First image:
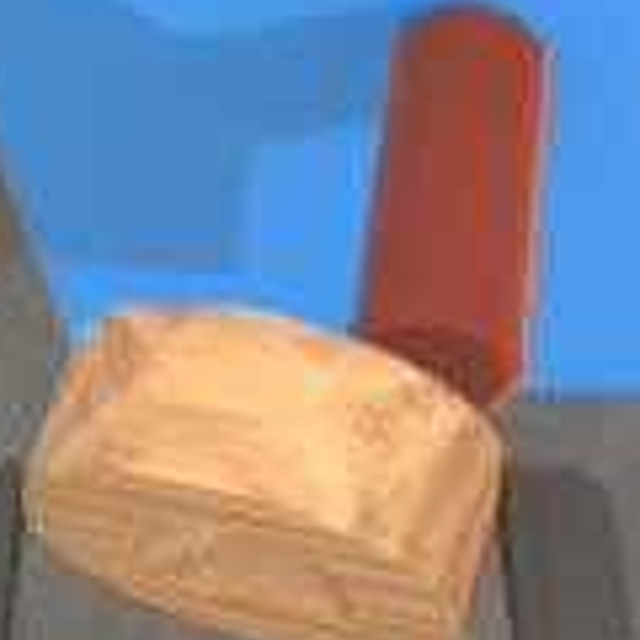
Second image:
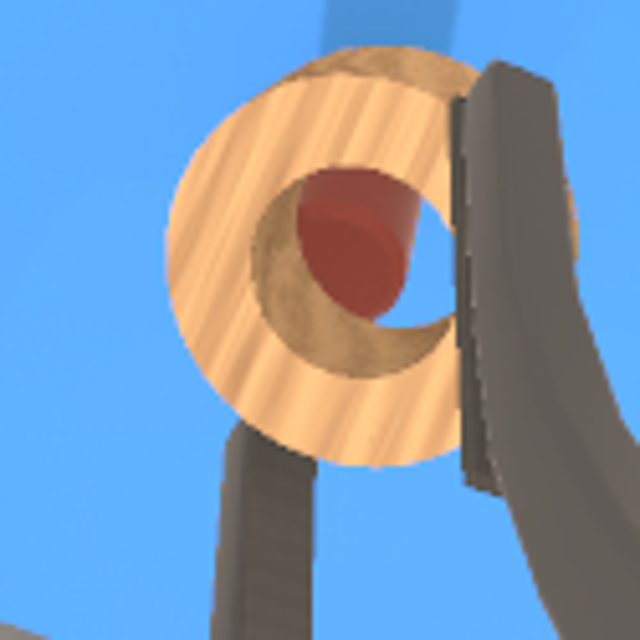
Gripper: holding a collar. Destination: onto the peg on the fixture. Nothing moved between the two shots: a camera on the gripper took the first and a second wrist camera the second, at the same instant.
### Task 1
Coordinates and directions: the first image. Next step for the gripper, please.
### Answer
Tilt the collar's back end 8° right and 14° toward the camera, pivoting on its leading end. Shift the collar 7.5 mm right. Then push it straight on.

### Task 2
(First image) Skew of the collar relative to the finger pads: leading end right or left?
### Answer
right
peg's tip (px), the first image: (432, 371)
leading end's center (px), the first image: (288, 401)
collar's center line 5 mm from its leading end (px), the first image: (262, 488)
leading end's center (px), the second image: (393, 228)
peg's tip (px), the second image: (332, 272)
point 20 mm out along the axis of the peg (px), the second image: (281, 458)
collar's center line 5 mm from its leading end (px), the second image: (373, 250)
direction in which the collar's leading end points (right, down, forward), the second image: [0.25, -0.10, 0.96]
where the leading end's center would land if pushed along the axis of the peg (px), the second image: (400, 197)
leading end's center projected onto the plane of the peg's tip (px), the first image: (297, 343)

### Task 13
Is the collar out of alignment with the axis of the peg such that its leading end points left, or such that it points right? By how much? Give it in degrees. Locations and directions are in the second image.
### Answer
right, 10°

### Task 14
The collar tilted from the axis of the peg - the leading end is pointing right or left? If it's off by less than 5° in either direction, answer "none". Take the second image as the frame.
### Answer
right
